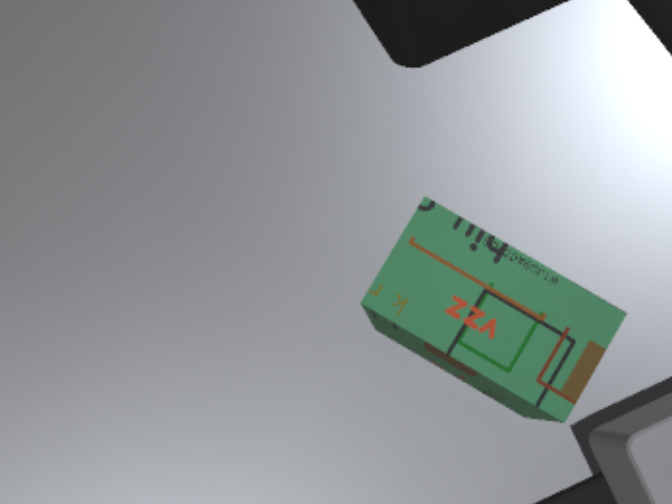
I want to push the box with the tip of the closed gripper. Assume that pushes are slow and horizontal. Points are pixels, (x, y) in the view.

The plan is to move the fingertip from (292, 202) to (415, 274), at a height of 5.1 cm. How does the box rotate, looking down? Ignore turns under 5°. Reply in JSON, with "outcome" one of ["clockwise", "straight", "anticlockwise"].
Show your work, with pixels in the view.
In the view, it goes mostly right.
The center of mass is at (481, 322). Projected to the push's height, it's at (486, 317).
The push's line passes through the center of mass.
Pushing right, through the center of mass, slides it with almost no turn.
Answer: {"outcome": "straight"}
